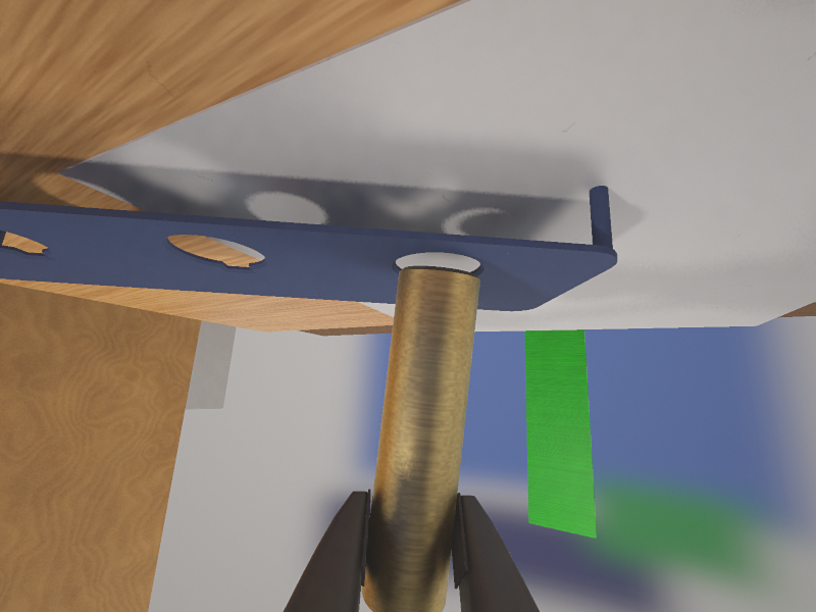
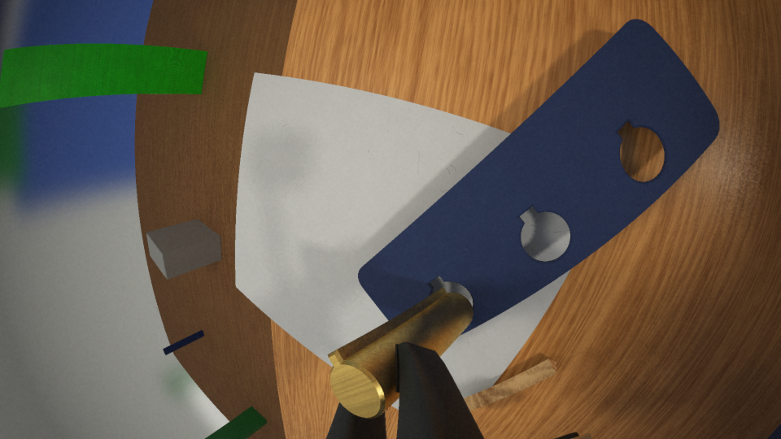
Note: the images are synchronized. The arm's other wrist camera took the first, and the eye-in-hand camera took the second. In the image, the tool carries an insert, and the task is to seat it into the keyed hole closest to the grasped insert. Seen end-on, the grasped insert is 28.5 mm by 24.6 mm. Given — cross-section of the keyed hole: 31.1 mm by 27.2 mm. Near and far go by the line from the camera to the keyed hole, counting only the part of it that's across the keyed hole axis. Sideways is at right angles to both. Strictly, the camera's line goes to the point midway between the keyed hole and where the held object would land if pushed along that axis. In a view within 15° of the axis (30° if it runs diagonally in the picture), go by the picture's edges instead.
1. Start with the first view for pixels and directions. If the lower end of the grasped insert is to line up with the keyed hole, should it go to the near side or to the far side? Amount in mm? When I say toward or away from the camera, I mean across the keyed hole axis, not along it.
5.2 mm to the far side

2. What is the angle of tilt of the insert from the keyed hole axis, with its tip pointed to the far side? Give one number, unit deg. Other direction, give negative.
-10
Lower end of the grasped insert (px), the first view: x=439, y=272
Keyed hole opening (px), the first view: x=437, y=269
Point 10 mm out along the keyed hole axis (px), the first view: x=436, y=299
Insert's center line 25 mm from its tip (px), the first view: x=430, y=355
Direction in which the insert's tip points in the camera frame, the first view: [0.12, -0.99, 0.05]
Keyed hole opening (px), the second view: x=451, y=302
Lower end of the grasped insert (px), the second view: x=454, y=311
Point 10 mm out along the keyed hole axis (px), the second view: x=445, y=310
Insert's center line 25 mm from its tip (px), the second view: x=437, y=325
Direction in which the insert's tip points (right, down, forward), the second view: [0.55, -0.03, 0.84]
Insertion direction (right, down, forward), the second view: [0.48, -0.20, 0.85]
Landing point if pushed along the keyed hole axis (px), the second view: x=456, y=308
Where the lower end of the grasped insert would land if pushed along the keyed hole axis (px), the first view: x=440, y=263
